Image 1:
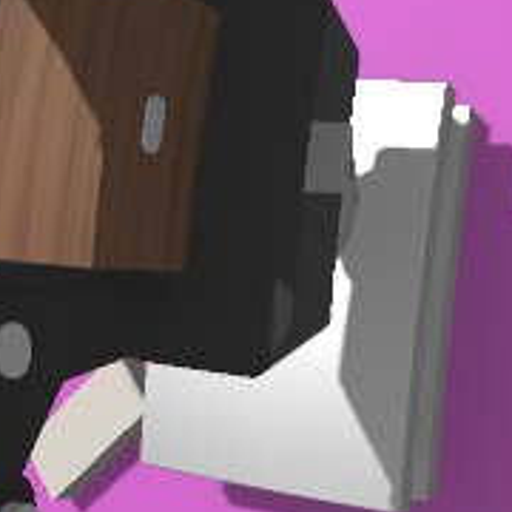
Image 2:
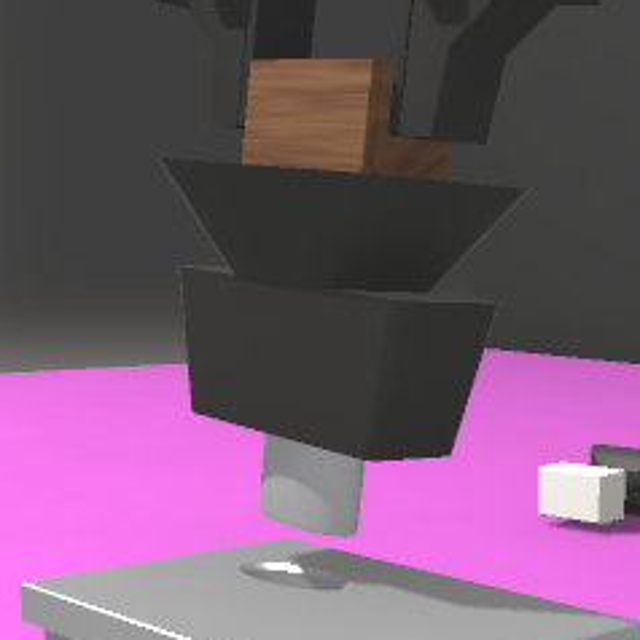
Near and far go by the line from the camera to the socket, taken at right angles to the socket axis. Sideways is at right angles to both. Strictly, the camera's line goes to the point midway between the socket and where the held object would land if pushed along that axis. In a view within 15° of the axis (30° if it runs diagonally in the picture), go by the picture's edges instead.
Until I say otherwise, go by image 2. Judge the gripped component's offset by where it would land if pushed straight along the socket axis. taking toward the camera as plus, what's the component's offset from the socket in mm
-3.2 mm
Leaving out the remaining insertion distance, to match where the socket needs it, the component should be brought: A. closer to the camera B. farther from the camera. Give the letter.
A
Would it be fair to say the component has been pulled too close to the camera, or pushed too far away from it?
pushed
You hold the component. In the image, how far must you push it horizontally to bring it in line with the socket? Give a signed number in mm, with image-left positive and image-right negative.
+2.2 mm
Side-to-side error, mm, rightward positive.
2.2 mm
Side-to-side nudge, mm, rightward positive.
-2.2 mm
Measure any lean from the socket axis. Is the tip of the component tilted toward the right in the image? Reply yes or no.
no
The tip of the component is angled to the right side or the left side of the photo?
It is angled to the left side.
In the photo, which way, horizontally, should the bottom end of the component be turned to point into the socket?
Right
